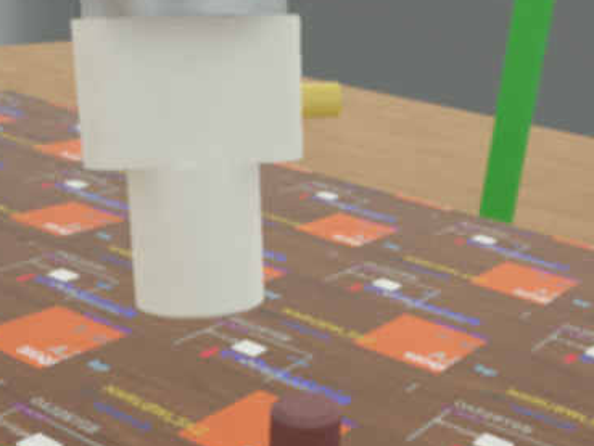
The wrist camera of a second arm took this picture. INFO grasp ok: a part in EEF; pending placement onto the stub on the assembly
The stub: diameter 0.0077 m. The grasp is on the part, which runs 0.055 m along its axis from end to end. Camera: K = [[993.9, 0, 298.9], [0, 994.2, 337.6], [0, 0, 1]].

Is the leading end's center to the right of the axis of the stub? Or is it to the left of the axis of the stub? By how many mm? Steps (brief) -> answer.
Leading end at x=200, y=302, stub at x=306, y=403
Gap along the axis ≈ 10.0 mm
Pushed straight on, it lands at x=201, y=389
Its miss has a component of 105.0 px left
Scale that way ≈ 9.41 px/mm
Offset = 105.0 / 9.41 = 11.2 mm
Final answer: 11.2 mm left

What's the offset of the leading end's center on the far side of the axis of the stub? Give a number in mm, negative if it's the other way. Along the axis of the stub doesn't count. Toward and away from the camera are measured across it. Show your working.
Leading end at x=200, y=302, stub at x=306, y=403
Gap along the axis ≈ 10.0 mm
Pushed straight on, it lands at x=201, y=389
Its miss has a component of 13.3 px to the far side
Scale that way ≈ 4.34 px/mm
Offset = 13.3 / 4.34 = 3.1 mm
Final answer: 3.1

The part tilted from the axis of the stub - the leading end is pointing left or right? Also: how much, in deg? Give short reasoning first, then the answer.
Leading end at x=200, y=302
20 mm back along its center line: x=189, y=104
If it were straight, that would be at x=198, y=108
The difference has a component of 10.2 px left
At about 10.4 px/mm, that's 10.2 / 10.4 = 1.0 mm
Its rear end leans asin(1.0 / 20) = 3° that way, so its leading end points right
Final answer: 3 degrees right

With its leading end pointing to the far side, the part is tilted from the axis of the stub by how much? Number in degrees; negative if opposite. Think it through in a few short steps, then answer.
If it were straight, the part would be seen about 68° from end-on
It's seen about 76° from end-on
Its rear end leans 76 - 68 = 8° to the far side, so its leading end points to the near side
Final answer: -8

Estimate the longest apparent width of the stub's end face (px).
58

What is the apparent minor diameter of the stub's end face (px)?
27

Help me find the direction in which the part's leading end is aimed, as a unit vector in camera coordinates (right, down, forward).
[0.02, 0.96, 0.28]
